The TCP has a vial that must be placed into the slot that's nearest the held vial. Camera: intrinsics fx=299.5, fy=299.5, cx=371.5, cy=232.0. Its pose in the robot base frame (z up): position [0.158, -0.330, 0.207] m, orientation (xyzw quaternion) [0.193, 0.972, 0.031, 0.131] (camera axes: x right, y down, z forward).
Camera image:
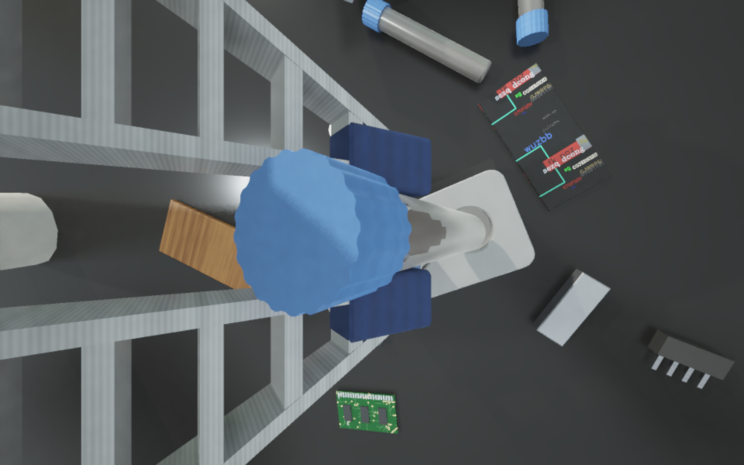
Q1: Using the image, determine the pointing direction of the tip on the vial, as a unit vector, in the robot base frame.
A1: [-0.19, 0.19, -0.96]
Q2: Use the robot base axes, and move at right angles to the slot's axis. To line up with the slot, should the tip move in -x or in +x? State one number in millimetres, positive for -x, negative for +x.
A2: 1.3
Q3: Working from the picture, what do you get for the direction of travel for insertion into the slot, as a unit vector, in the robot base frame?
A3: [0.00, 0.00, -1.00]
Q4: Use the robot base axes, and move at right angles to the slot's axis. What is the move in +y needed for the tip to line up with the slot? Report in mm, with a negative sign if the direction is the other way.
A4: 0.2
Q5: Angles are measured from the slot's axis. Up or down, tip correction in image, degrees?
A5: Up 6°
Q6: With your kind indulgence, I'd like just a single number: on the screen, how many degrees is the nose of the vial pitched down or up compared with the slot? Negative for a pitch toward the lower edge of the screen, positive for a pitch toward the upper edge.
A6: -6°
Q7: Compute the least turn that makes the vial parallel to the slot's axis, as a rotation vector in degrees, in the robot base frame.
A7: [-11, -11, 0]
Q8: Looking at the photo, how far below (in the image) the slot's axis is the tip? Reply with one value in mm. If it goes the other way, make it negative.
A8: 0.3
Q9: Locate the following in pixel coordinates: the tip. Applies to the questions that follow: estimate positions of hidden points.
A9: [466, 232]
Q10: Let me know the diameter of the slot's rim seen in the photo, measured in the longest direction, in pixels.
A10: 48 px
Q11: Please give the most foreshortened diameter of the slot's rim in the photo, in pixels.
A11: 45 px
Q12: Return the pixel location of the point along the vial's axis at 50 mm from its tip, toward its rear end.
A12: [415, 232]
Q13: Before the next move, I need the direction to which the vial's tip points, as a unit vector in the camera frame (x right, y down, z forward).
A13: [0.48, 0.00, 0.88]
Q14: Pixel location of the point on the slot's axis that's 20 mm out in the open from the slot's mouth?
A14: [474, 237]
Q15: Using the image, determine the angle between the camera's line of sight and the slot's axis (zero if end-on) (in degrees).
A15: 7 deg
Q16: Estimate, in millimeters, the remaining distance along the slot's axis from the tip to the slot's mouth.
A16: Hard to tell when looking along the axis: probably 0 to 11 mm. A side view would help.
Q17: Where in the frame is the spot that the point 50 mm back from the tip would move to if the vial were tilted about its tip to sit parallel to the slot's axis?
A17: [483, 262]
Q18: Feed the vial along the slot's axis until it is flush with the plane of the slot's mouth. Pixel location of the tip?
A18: [465, 230]
